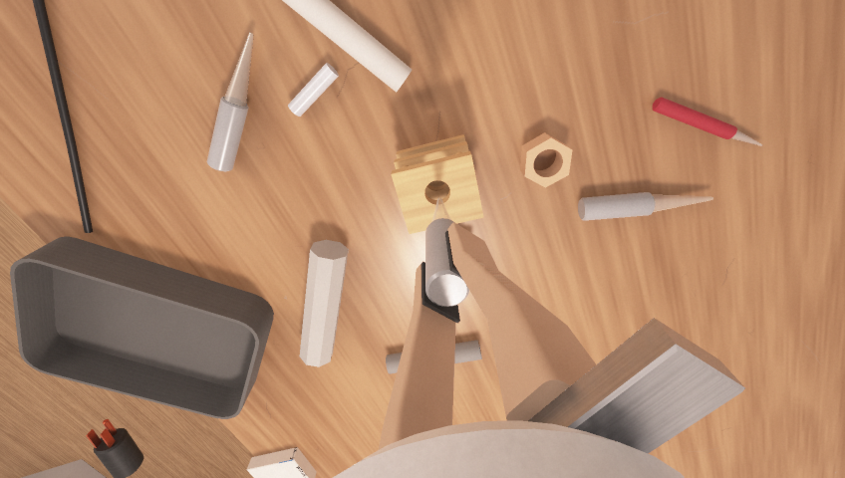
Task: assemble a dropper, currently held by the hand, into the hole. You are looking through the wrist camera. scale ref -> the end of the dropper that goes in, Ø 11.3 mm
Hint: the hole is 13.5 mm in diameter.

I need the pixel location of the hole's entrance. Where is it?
[437, 192]

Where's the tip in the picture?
[439, 199]

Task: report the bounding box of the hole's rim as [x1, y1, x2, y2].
[424, 180, 450, 204]

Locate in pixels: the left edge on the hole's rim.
[424, 193]

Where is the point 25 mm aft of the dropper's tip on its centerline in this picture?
[441, 220]

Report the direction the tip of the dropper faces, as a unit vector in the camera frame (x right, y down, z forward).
[0.02, -0.47, 0.88]

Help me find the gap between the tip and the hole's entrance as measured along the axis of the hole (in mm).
8

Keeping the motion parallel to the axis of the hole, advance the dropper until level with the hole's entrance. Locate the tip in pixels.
[439, 193]

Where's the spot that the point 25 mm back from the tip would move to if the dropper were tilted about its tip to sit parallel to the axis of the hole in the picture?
[441, 220]

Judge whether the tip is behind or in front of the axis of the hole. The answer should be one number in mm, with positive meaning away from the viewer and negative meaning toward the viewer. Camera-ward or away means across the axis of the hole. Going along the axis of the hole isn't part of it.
1

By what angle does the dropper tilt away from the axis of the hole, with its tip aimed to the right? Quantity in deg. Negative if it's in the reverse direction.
0
